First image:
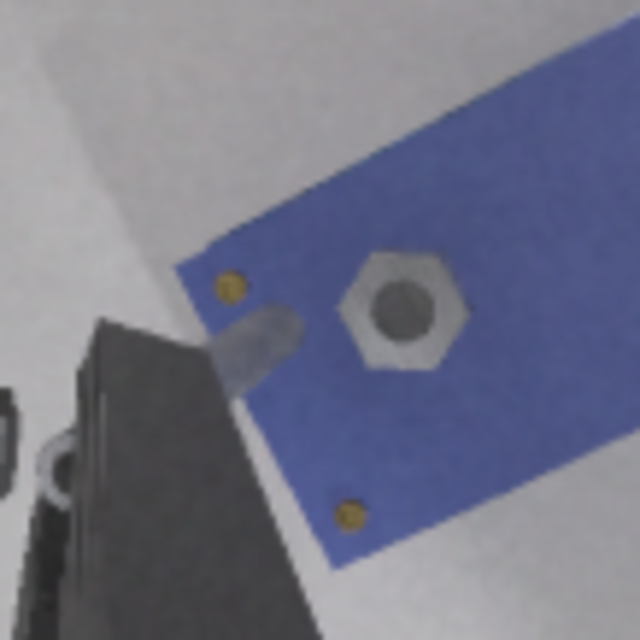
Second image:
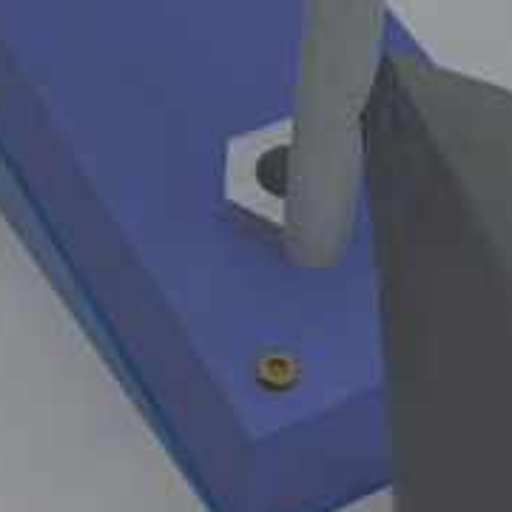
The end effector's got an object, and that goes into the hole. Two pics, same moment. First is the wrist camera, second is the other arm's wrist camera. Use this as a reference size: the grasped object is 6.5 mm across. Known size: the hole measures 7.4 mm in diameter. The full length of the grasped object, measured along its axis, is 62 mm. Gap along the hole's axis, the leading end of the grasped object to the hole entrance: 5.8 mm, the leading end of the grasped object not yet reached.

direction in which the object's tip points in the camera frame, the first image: [0.32, -0.11, 0.94]
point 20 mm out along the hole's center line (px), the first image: (370, 344)
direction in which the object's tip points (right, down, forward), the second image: [-0.10, 0.65, 0.75]
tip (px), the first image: (276, 330)
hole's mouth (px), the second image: (291, 171)
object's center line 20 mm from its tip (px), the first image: (227, 366)
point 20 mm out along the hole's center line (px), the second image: (305, 31)
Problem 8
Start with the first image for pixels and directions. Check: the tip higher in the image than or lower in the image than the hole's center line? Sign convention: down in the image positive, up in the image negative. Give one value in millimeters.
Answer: 1.9
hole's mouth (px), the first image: (403, 311)
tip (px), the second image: (315, 240)
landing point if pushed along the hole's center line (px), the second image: (310, 277)
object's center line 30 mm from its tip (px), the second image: (344, 10)
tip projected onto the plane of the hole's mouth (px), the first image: (288, 322)
